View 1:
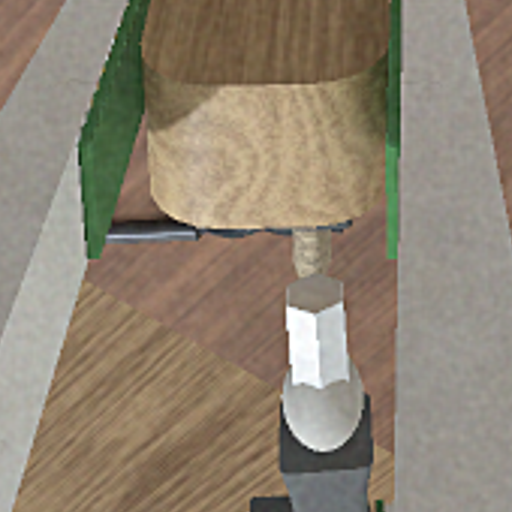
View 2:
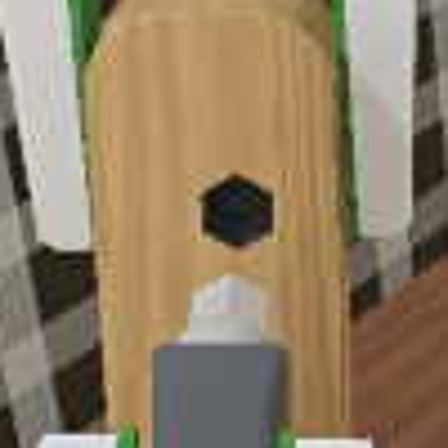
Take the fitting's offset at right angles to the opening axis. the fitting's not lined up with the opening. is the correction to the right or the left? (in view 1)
to the left
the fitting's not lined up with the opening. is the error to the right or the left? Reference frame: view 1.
to the right
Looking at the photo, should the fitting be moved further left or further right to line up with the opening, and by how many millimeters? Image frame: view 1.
Further left, 1.3 mm
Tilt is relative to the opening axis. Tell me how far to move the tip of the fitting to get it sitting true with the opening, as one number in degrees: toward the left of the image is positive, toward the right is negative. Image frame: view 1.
-2°
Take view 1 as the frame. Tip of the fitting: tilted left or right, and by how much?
Left by 2°
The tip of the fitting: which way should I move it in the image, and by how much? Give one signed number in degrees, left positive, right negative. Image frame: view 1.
-2°
